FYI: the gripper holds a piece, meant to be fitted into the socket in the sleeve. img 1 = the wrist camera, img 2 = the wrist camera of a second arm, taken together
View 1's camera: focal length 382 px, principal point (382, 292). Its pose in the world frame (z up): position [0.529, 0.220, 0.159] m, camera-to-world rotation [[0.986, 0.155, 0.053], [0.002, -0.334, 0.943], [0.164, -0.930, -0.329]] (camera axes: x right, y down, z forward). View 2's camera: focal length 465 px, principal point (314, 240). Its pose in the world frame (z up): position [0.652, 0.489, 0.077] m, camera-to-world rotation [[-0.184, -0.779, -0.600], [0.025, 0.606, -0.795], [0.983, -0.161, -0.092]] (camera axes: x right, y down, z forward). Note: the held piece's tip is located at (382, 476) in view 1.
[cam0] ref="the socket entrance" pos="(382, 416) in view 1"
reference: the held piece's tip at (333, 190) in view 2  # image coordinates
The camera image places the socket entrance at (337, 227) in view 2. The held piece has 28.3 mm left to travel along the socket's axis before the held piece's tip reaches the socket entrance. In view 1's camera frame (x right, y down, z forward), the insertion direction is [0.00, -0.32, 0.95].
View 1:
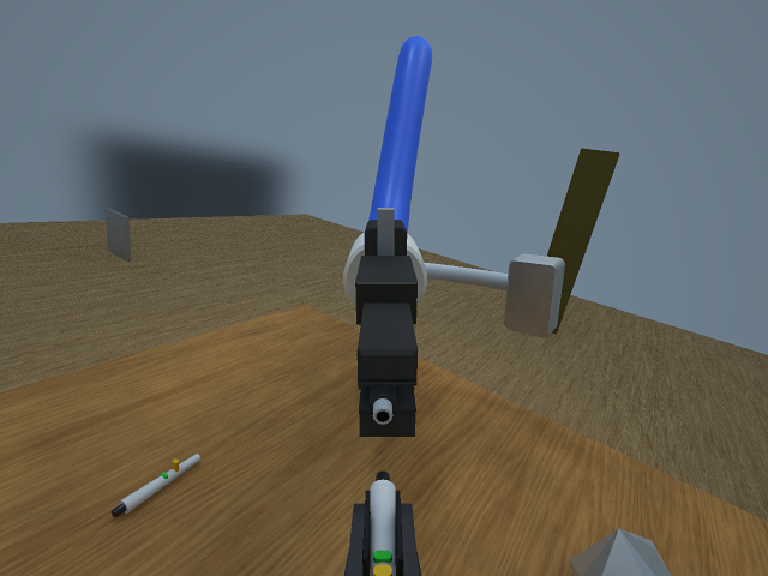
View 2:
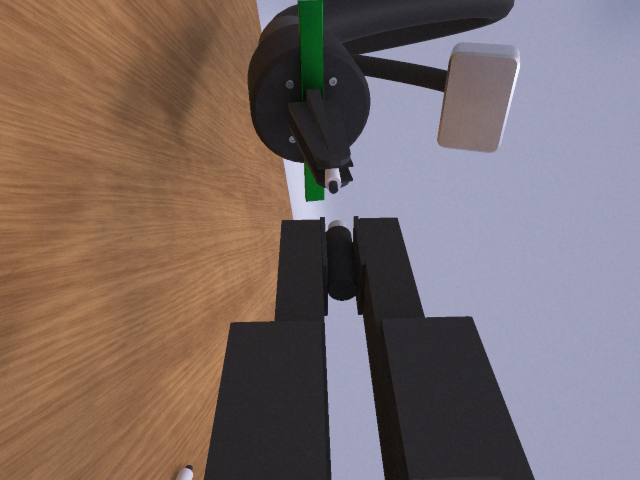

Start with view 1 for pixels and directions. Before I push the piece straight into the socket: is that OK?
Yes. It's lined up and straight, so guide it straight in.
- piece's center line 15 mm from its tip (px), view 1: (382, 520)
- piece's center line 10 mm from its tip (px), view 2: (332, 178)
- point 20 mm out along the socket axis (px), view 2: (334, 199)
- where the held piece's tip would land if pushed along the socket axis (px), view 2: (337, 227)
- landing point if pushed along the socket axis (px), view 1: (382, 416)
